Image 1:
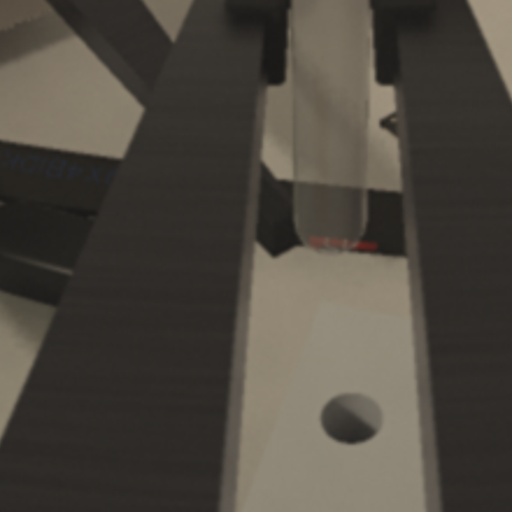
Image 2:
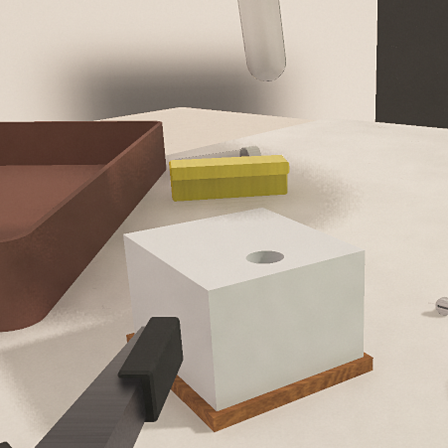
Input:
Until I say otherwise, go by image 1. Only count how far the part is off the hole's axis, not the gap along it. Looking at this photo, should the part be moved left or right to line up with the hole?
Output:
It should be moved right.
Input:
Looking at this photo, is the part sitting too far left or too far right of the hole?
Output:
It's sitting too far left.
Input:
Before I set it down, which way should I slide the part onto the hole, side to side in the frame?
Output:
Right
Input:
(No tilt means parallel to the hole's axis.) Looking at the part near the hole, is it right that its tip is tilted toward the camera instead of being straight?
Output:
Yes
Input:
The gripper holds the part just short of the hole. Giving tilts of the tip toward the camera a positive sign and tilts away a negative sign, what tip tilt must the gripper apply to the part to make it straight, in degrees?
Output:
-7.8°
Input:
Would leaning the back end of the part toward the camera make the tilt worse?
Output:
No
